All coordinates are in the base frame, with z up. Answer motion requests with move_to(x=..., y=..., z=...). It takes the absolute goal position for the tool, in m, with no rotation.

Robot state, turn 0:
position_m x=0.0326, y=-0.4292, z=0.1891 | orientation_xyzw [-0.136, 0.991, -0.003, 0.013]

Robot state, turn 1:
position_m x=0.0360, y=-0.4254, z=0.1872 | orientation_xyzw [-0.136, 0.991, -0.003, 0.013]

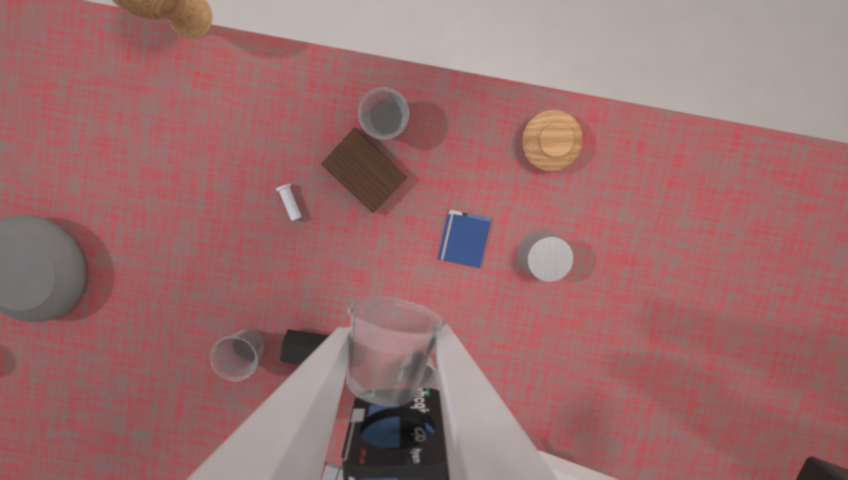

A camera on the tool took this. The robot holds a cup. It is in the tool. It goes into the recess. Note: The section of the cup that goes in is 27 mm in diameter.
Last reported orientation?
[-0.136, 0.991, -0.003, 0.013]

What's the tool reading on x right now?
0.0360 m

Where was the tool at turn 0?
x=0.0326, y=-0.4292, z=0.1891
